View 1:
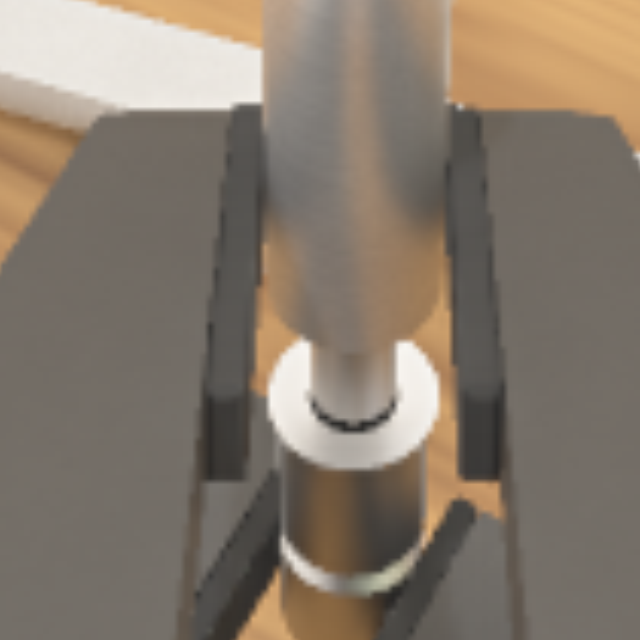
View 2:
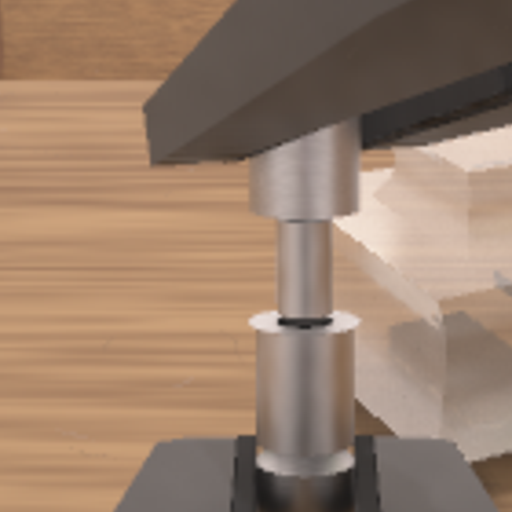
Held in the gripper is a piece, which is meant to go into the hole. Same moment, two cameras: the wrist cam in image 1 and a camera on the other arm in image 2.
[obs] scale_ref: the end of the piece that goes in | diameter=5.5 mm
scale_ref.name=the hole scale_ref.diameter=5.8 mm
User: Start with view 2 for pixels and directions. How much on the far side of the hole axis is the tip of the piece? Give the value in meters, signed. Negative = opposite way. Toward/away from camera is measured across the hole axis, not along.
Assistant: 0.000
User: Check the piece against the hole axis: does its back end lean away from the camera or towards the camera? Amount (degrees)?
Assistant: 0°
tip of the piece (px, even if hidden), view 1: (353, 394)
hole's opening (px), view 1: (353, 395)
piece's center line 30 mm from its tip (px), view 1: (356, 59)
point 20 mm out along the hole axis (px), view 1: (355, 180)
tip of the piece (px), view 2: (304, 320)
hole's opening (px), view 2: (304, 321)
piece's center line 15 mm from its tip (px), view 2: (304, 169)
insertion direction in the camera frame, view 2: [0.00, 1.00, 0.09]
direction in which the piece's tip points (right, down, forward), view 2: [0.00, 1.00, 0.09]
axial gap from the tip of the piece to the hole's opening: 0.000 m
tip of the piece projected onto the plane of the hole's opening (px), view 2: (304, 321)
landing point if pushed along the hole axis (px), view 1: (353, 395)
